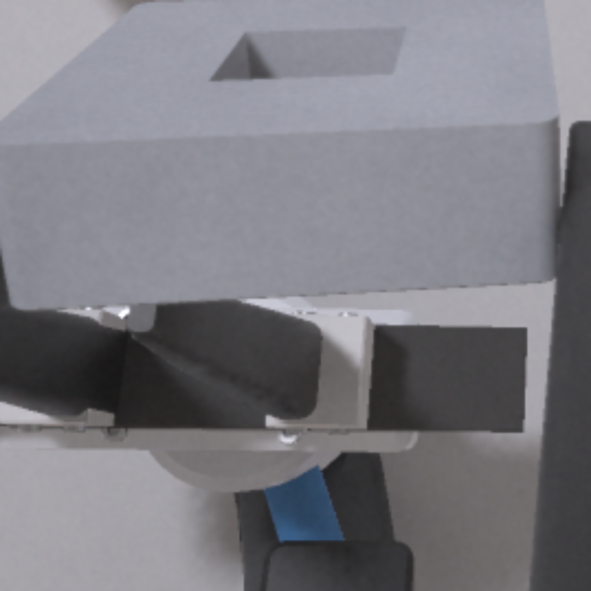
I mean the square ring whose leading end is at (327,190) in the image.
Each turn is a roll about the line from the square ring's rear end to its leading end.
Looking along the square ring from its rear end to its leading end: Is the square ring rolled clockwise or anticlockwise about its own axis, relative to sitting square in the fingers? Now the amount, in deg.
anticlockwise, 4.4°
